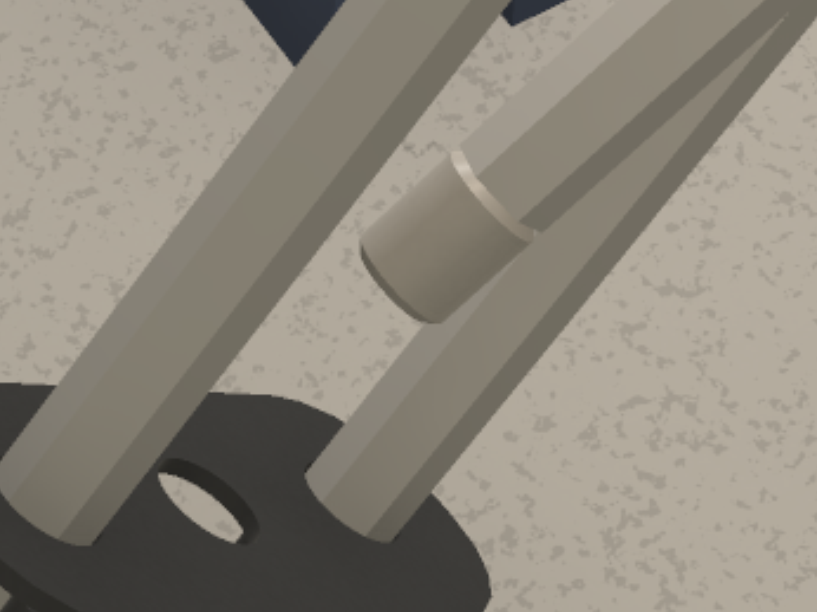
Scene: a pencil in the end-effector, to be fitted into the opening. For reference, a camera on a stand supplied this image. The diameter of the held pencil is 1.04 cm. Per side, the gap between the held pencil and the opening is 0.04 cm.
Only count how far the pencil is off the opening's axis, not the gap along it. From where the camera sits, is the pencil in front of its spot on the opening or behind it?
in front
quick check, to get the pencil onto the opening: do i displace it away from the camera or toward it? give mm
away from the camera, 2 mm
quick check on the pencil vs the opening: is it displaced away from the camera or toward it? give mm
toward the camera, 2 mm
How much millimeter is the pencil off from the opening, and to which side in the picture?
1 mm to the right
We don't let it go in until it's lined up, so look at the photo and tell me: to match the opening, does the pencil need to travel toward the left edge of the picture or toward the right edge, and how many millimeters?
Toward the left edge, 1 mm
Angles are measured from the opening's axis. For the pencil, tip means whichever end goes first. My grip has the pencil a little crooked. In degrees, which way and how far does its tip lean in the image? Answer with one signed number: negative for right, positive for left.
10°
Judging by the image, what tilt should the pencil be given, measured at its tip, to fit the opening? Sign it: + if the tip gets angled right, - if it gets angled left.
10°
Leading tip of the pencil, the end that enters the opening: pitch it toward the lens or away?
Away
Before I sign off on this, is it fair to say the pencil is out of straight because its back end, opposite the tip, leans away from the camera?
Yes
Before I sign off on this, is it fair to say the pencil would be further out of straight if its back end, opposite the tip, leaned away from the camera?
Yes
